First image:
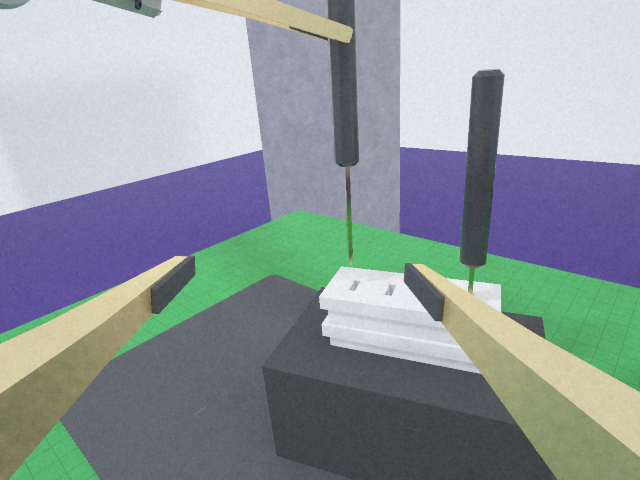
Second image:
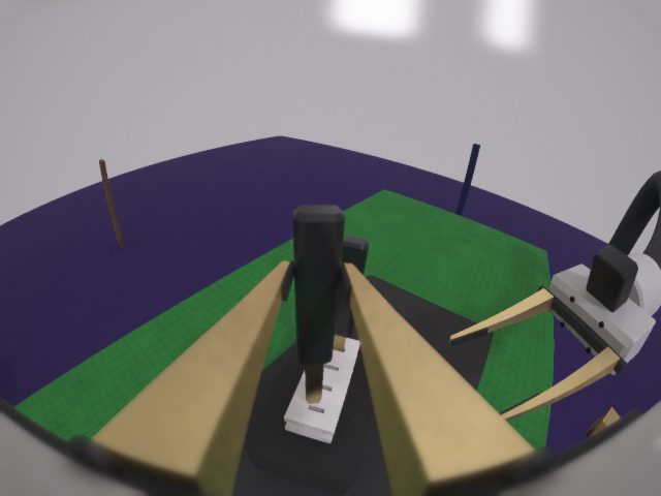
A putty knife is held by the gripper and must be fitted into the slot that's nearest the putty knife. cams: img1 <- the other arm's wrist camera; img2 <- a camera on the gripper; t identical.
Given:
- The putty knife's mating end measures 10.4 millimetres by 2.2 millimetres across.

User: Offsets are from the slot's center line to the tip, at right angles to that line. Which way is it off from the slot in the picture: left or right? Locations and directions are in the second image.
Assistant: Left
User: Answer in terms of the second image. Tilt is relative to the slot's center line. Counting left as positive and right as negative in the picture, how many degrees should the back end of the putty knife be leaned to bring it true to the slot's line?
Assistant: -2°
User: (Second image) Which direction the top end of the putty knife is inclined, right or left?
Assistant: It is inclined to the left.
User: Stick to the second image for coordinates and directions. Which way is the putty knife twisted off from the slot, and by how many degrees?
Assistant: Counterclockwise, 23°
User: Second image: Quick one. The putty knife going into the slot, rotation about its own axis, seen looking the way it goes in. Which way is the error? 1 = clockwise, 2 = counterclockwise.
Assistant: 2
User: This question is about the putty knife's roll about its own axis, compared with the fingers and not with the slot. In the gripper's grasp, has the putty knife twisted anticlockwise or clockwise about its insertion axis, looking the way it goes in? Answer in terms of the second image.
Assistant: Anticlockwise
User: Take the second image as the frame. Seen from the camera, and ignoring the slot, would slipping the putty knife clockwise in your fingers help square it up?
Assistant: Yes
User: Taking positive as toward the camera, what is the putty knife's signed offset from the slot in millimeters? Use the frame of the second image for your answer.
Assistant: +2.0 mm
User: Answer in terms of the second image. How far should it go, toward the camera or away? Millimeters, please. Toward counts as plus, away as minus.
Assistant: -2.0 mm
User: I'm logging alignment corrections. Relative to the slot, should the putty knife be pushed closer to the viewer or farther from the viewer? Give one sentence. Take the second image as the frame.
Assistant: It should be pushed farther from the viewer.
